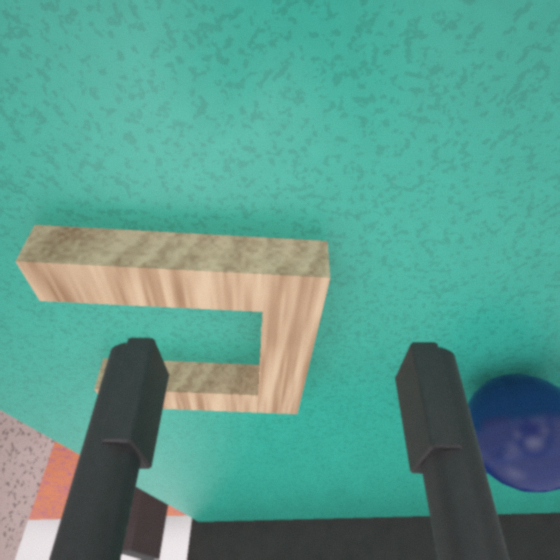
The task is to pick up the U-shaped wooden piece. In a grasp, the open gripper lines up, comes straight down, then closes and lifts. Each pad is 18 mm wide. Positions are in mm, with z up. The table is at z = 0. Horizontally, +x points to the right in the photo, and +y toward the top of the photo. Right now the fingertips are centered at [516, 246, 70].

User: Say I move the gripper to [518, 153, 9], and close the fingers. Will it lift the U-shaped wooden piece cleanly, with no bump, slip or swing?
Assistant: Yes.
